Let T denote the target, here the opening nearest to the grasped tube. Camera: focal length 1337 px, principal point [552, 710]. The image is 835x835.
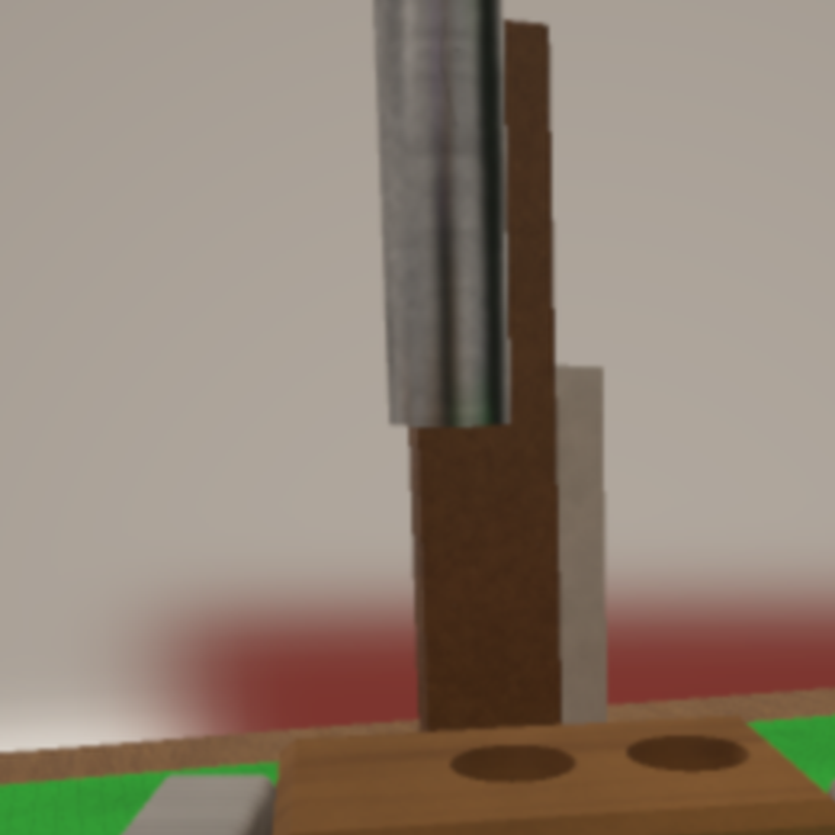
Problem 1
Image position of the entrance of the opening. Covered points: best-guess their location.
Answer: [513, 762]

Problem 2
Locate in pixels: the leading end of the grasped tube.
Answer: [449, 423]

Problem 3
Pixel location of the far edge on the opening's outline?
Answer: [511, 744]

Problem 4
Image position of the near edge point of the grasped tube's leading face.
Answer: [447, 426]

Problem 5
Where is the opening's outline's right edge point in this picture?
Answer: [576, 761]

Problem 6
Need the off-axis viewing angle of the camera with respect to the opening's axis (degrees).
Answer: 72°

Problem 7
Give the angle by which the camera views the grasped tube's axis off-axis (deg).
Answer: 87°

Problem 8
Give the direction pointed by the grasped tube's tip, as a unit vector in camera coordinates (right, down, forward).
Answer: [0.01, 0.96, 0.26]

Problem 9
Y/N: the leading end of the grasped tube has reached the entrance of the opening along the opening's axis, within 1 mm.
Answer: No

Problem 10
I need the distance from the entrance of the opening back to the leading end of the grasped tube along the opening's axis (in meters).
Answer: 0.029 m

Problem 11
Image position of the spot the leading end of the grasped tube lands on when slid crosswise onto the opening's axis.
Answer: [507, 422]

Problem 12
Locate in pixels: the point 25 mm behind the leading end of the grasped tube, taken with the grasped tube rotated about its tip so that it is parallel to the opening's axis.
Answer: [440, 83]

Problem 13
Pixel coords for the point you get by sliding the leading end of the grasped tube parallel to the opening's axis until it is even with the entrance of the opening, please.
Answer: [458, 767]

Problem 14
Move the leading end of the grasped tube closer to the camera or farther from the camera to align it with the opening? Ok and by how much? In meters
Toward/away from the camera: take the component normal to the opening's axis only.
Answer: Farther, 0.001 m
